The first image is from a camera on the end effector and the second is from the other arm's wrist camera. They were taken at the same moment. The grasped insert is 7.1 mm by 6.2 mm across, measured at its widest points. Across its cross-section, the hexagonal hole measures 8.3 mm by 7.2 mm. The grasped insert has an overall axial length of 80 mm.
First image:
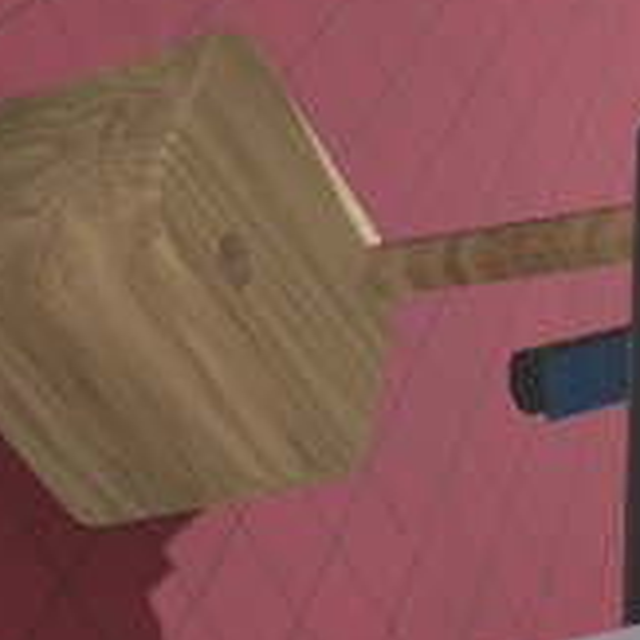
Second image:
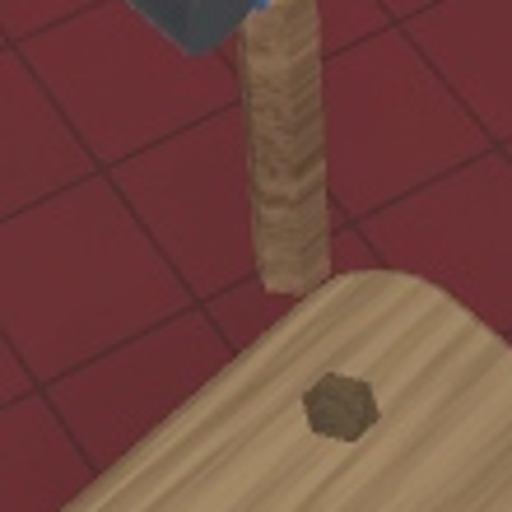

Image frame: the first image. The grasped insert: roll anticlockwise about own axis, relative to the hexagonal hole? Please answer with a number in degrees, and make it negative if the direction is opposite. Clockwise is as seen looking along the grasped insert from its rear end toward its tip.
0
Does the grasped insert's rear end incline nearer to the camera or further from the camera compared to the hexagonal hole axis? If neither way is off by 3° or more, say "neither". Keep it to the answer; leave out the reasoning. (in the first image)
Nearer
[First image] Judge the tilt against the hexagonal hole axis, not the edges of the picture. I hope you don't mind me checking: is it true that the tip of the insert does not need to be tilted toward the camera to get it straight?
No
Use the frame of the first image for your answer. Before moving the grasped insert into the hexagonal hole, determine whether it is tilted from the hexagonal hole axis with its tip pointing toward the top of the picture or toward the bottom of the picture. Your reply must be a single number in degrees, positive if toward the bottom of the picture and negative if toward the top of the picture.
-6
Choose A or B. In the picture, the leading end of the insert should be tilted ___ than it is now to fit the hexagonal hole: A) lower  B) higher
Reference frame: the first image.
A
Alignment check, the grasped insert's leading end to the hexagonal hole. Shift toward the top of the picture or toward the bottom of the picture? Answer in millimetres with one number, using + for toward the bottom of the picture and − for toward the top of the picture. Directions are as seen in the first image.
-6
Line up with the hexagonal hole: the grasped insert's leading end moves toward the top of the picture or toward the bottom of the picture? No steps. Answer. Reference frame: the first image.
Up
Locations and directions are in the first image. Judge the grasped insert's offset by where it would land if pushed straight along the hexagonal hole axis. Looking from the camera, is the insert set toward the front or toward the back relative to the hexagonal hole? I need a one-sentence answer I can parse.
It is set toward the front.
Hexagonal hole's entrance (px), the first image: (235, 259)
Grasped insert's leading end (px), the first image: (375, 270)
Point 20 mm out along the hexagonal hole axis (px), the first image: (366, 223)
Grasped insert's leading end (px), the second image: (292, 267)
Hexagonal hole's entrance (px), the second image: (340, 407)
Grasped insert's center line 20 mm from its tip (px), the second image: (283, 126)
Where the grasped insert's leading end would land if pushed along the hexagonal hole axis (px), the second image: (274, 376)
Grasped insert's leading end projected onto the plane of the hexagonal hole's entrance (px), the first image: (232, 308)
